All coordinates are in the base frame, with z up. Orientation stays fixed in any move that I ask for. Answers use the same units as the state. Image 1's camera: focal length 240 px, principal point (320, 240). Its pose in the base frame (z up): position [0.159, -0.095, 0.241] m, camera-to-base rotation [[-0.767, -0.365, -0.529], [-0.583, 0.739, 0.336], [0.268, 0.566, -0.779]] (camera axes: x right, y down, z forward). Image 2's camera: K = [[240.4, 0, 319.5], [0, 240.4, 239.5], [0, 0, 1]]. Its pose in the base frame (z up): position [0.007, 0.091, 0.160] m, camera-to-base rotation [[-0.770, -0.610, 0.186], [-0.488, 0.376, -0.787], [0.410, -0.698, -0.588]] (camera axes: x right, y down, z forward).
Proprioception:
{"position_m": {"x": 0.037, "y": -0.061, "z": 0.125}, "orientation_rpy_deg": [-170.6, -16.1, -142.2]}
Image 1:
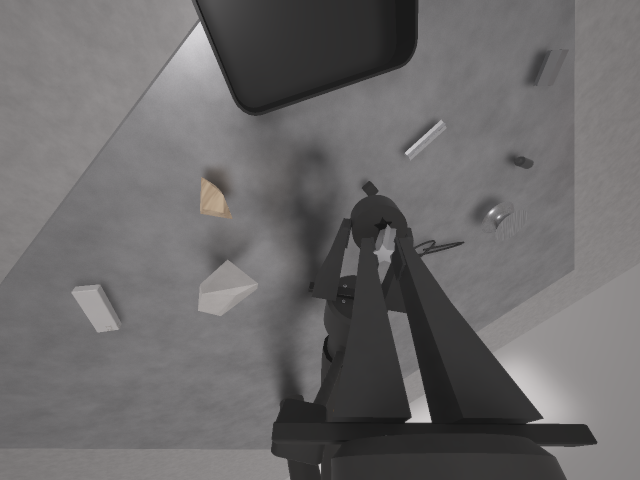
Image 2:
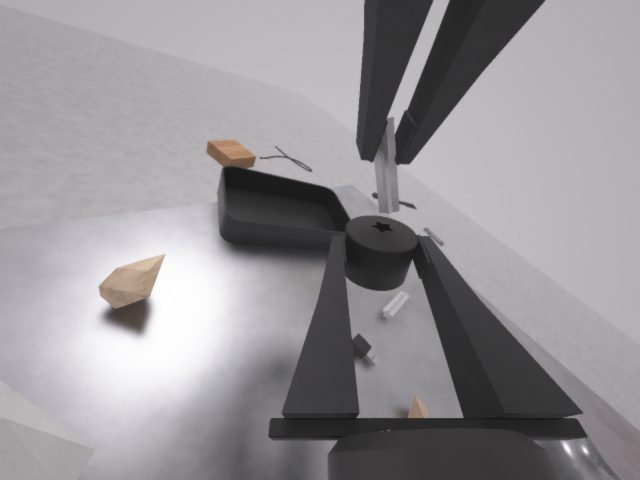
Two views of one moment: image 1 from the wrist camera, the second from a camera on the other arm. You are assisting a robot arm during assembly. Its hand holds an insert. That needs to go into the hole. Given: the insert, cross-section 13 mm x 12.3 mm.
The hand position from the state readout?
{"x": 0.037, "y": -0.061, "z": 0.125}

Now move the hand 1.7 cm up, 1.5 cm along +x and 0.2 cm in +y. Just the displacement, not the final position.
{"x": 0.015, "y": 0.002, "z": 0.017}
